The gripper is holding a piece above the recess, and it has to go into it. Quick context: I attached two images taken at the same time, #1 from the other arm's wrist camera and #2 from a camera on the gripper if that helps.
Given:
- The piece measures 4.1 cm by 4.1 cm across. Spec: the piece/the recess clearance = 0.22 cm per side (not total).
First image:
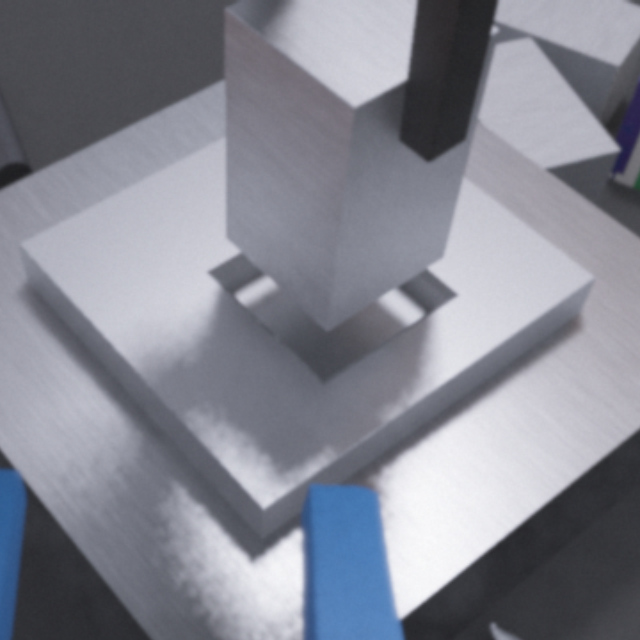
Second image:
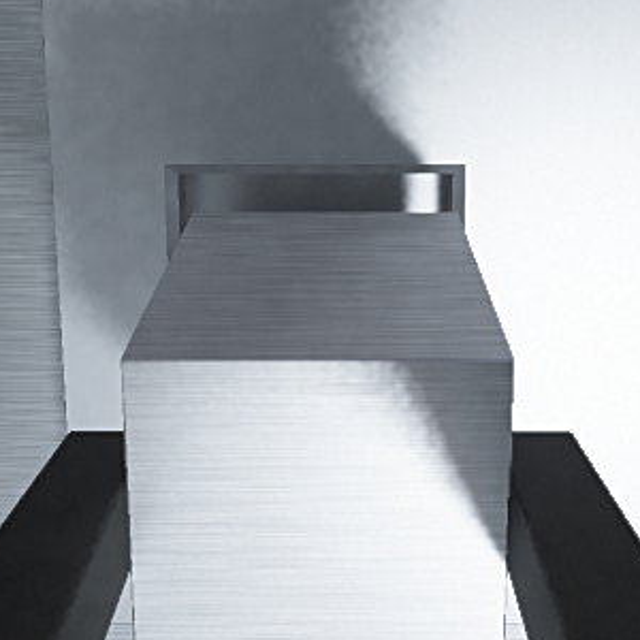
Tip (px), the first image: x=334, y=248
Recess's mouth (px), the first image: x=332, y=283
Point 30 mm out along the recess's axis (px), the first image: x=342, y=202
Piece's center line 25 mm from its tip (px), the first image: x=342, y=176
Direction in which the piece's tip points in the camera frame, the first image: [-0.02, 0.56, 0.83]
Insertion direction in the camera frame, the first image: [-0.02, 0.56, 0.83]
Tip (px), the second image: x=325, y=337
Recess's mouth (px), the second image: x=315, y=309
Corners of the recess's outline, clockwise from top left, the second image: x=176, y=176, x=453, y=176, x=448, y=434, x=184, y=434
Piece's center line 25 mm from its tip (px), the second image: x=323, y=393
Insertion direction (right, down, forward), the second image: [0.00, -0.26, 0.97]
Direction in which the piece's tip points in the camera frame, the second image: [0.00, -0.26, 0.97]
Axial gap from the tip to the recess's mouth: 11.6 mm
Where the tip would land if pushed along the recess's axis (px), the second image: x=326, y=315
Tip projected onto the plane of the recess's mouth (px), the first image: x=330, y=277
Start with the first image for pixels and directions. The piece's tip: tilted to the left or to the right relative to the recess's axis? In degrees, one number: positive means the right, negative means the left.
0
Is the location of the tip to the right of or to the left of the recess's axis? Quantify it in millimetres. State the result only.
Left, 0.6 mm
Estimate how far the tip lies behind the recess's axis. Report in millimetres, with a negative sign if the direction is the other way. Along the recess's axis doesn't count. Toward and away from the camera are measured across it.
2.0
